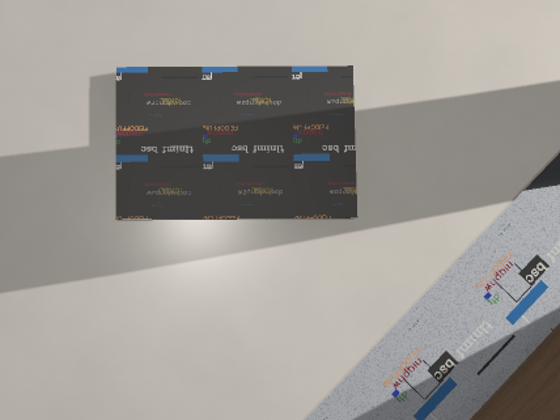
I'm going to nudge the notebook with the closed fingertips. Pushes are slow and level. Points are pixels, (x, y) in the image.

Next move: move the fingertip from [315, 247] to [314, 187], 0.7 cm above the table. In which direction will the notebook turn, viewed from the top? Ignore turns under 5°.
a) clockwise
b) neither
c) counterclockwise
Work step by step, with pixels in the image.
In the image, it goes mostly up.
The center of mass is at [234, 143].
The push's line passes right of the center of mass.
Pushing up, right of the center of mass, turns it counterclockwise.
Answer: c
